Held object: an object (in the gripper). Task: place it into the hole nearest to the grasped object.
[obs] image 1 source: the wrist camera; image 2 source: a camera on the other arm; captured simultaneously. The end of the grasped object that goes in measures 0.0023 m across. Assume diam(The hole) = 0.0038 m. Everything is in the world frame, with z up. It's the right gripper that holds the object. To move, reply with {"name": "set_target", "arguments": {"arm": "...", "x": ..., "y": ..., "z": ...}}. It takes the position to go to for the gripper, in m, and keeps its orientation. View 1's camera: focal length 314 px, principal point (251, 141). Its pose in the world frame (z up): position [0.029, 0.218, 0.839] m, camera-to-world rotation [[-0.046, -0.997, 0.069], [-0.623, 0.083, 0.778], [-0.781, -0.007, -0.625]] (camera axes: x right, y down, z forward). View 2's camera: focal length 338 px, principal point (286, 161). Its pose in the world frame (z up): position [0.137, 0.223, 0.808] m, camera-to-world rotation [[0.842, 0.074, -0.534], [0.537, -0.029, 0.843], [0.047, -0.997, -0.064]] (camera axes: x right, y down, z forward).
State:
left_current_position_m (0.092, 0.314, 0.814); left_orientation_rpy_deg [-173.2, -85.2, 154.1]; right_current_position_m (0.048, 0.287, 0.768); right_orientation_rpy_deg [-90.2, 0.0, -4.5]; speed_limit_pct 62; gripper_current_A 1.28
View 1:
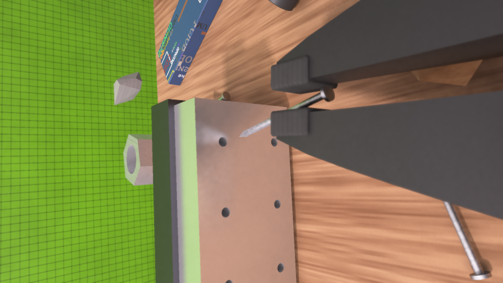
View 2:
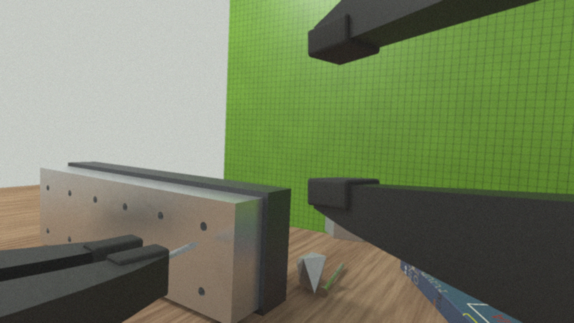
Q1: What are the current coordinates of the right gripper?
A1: (0.048, 0.287, 0.768)
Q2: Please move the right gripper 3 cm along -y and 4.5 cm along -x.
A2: {"name": "set_target", "arguments": {"arm": "right", "x": 0.003, "y": 0.257, "z": 0.768}}
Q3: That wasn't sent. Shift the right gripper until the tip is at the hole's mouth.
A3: {"name": "set_target", "arguments": {"arm": "right", "x": 0.046, "y": 0.291, "z": 0.773}}
